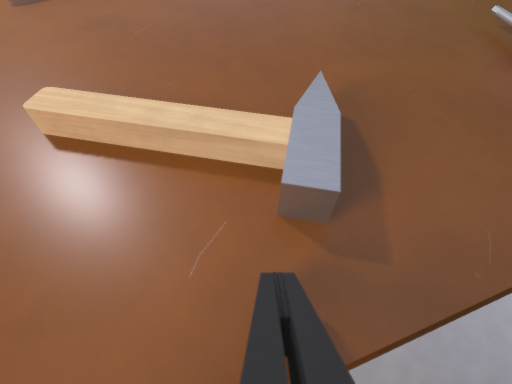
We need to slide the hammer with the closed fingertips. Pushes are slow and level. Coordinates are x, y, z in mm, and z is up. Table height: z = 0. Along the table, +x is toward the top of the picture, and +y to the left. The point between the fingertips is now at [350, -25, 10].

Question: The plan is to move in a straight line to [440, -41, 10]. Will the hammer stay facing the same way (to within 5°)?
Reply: Yes.

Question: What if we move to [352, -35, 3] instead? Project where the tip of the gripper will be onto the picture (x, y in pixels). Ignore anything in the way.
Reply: [297, 291]

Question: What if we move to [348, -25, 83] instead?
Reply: [305, 166]
